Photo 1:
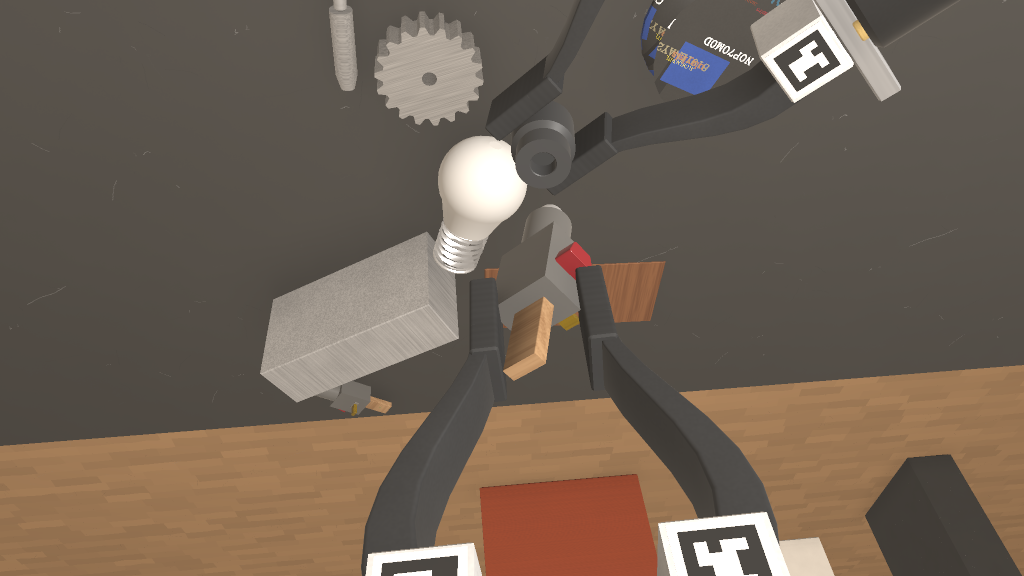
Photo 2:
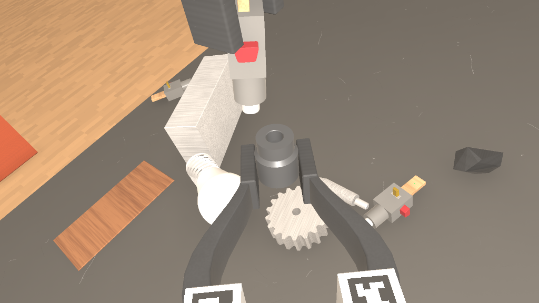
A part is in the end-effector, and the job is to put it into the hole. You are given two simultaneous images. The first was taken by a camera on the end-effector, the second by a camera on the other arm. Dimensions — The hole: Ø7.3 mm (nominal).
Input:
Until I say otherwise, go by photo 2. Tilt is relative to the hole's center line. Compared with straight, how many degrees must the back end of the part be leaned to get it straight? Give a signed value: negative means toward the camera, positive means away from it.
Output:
-5°
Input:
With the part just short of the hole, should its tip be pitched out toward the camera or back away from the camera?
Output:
Back away from the camera
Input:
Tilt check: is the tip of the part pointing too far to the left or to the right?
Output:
left
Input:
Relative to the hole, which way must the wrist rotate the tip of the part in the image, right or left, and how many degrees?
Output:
Right, 4 degrees
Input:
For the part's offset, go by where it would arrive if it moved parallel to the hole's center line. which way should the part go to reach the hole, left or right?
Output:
right
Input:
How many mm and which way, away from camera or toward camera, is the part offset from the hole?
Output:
4.8 mm away from the camera.
